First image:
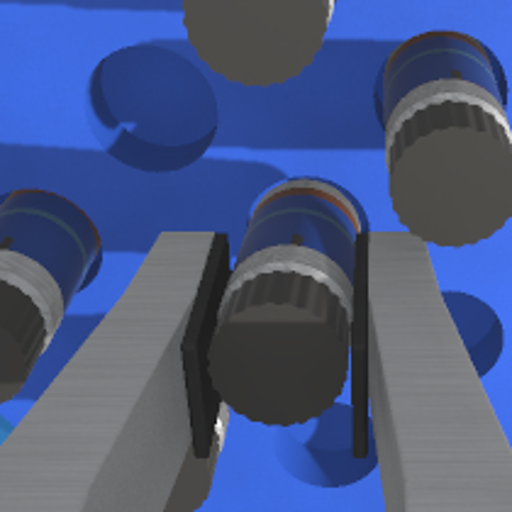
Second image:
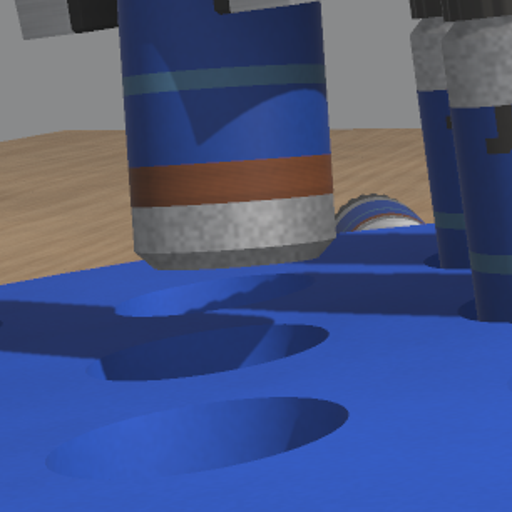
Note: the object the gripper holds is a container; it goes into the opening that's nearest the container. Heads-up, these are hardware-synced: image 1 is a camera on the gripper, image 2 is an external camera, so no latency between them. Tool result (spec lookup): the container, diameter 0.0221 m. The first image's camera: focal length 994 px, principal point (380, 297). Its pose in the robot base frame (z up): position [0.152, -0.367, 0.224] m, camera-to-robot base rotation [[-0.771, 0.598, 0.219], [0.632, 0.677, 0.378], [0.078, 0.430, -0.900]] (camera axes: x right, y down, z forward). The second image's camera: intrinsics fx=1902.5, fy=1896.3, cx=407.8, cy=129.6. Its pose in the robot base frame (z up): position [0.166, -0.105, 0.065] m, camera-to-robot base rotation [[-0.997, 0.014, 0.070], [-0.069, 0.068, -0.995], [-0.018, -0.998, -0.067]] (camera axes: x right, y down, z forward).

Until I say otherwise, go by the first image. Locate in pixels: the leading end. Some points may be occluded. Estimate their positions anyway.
(306, 228)
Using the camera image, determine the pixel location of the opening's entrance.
(307, 233)
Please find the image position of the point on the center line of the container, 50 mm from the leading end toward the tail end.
(282, 342)
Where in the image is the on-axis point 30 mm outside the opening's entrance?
(297, 306)
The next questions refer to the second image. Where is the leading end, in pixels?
(236, 262)
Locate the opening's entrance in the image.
(208, 351)
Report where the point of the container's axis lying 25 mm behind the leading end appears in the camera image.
(221, 35)
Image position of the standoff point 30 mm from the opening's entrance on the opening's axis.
(168, 76)
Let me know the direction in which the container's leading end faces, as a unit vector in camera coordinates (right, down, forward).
[0.07, 1.00, 0.00]
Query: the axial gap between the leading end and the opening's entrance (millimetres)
9 mm
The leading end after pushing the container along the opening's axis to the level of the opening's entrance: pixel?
(247, 339)
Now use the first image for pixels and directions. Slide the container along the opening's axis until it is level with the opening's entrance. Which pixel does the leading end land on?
(309, 210)
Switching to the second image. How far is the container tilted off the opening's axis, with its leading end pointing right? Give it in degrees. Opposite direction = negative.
-4
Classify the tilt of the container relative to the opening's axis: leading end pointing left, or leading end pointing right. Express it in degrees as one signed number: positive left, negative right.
4
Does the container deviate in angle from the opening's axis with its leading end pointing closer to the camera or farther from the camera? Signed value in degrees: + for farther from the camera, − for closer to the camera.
-4
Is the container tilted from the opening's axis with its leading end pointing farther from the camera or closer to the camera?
closer
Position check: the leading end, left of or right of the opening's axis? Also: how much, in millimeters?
right, 4 mm
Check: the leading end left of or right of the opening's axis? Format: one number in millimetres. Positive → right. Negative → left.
4
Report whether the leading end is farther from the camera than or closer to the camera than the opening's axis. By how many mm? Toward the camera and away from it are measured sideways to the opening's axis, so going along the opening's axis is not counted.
farther, 3 mm
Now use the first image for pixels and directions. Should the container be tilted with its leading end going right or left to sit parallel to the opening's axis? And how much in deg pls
left, 1°
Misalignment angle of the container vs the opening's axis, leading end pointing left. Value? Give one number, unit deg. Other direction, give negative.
-1
